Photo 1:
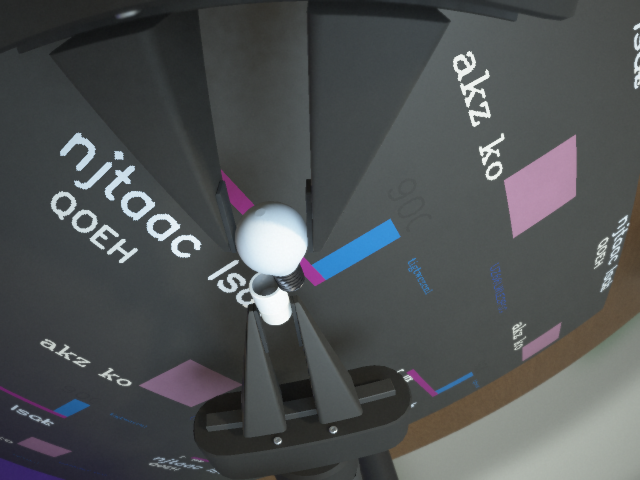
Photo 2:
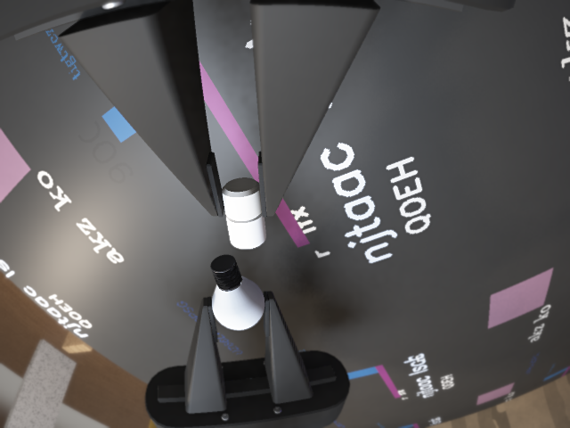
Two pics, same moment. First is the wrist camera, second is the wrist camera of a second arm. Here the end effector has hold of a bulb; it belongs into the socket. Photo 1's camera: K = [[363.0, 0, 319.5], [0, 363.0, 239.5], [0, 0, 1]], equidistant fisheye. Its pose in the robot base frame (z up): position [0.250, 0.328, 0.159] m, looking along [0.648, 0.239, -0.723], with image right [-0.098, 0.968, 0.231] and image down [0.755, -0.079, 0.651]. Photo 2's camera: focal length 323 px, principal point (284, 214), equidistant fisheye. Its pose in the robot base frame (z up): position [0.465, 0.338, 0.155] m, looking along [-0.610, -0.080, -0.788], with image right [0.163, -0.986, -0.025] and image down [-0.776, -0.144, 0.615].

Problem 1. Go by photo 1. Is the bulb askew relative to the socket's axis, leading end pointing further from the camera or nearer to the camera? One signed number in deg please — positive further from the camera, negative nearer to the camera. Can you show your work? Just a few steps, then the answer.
If it were straight, the bulb would be seen about 35° from end-on
It's seen about 38° from end-on
Its back end leans 38 - 35 = 3° further from the camera, so its leading end points nearer to the camera
So: -3
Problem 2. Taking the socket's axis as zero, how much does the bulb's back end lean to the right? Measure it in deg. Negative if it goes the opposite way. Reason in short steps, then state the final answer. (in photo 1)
Leading end at (291, 280)
30 mm back along its center line: (269, 232)
If it were straight, that would be at (278, 232)
The difference has a component of 8.3 px to the left
At about 2.86 px/mm, that's 8.3 / 2.86 = 2.9 mm
Its back end leans asin(2.9 / 30) = 6° that way, so its leading end points to the right
So: -6
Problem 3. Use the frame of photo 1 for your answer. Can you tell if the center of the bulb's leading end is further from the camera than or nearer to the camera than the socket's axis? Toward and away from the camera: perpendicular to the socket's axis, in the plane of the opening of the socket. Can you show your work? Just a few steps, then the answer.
Photo 1: leading end at (291, 280), socket at (265, 283)
Photo 2: leading end at (222, 262), socket at (248, 238)
Let g be the gap along the axis, d the offset away from photo 1's camera, and s the offset to the right in photo 1
s ≈ 10.8 mm
In photo 1 it looks -2.7 mm out along the axis: 0.59 g + 0.81 d - 0.05 s = -2.7
In photo 2 it looks 8.9 mm out along the axis: 0.82 g - 0.55 d - 0.17 s = 8.9
Solving: g = 7.6 mm, d = -8.2 mm
So: nearer
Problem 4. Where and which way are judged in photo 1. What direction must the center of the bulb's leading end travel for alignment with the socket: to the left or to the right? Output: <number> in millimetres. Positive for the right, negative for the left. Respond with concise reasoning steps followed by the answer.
Leading end at (291, 280), socket at (265, 283)
Gap along the axis ≈ 7.6 mm
Pushed straight in, it lands at (294, 290)
Its miss has a component of 24.9 px to the right
Scale that way ≈ 2.3 px/mm
Offset = 24.9 / 2.3 = 10.8 mm
So: -10.8
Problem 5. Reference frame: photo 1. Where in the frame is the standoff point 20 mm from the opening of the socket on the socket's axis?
(255, 256)
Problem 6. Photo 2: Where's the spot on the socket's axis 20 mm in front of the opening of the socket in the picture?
(253, 272)
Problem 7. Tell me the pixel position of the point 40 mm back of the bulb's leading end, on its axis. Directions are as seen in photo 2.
(244, 319)
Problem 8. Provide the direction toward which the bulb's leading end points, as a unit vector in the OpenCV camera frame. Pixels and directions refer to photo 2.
[-0.16, -0.82, -0.55]
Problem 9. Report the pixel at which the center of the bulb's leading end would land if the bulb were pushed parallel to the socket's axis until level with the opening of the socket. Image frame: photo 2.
(219, 249)
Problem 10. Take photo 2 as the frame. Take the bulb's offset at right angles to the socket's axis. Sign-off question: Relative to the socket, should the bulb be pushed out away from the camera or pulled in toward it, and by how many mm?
Out away from the camera, 3.9 mm
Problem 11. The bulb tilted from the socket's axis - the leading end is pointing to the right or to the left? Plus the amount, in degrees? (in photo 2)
left, 6 degrees
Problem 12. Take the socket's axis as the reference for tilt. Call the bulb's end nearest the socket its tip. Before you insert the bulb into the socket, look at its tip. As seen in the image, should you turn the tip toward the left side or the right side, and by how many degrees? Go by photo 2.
The right side, 6 degrees
